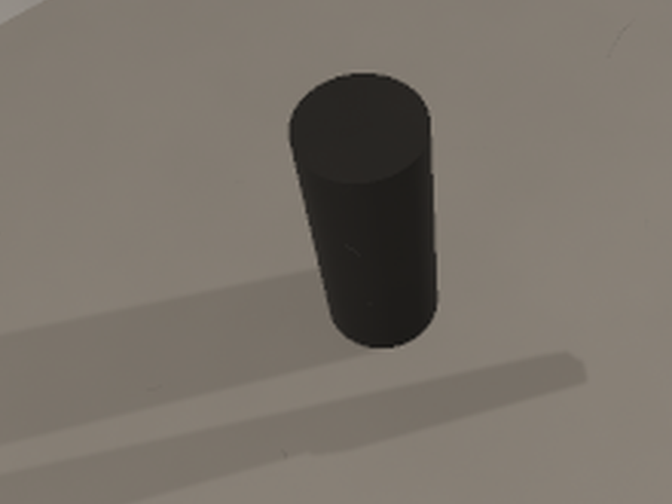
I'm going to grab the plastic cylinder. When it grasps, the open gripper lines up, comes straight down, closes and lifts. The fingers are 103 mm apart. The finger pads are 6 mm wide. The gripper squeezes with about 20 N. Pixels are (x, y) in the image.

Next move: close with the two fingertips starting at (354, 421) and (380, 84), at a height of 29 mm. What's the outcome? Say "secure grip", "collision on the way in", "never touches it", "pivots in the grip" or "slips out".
secure grip
